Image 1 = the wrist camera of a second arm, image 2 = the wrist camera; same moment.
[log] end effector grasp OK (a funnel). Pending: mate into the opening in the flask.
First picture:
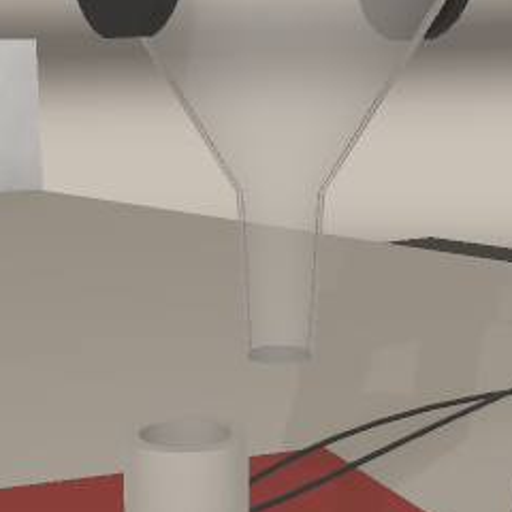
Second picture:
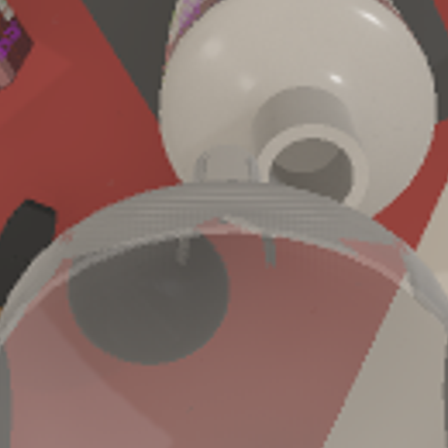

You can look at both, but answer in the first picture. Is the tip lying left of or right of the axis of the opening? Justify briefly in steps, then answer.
Tip at [279, 355], opening at [185, 433]
Gap along the axis ≈ 12.0 mm
Pushed straight in, it lands at [279, 423]
Its miss has a component of 93.9 px right
Scale that way ≈ 5.86 px/mm
Offset = 93.9 / 5.86 = 16.0 mm
Answer: right

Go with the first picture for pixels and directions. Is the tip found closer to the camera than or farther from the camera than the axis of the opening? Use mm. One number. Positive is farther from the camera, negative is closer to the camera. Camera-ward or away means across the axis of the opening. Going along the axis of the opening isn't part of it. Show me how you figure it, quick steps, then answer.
The first picture: tip at [279, 355], opening at [185, 433]
The second picture: tip at [226, 175], opening at [311, 177]
Let g be the gap along the axis, d the offset away from the first picture's camera, and s the offset to the right in the first picture
s ≈ 16.0 mm
In the first picture it looks 12.8 mm out along the axis: 0.95 g + 0.3 d - 0.01 s = 12.8
In the second picture it looks -14.1 mm across the axis (right is positive): -0.78 d - 0.62 s = -14.1
Solving: g = 11.9 mm, d = 5.4 mm
Answer: 5.4
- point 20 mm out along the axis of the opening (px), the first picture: [183, 316]
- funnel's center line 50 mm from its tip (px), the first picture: [281, 48]
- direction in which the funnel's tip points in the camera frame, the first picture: [0.02, 0.97, 0.25]
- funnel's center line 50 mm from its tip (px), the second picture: [227, 343]
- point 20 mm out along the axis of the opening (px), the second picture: [321, 227]
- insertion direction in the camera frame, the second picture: [0.00, -0.58, 0.82]
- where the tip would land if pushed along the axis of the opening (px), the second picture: [225, 147]
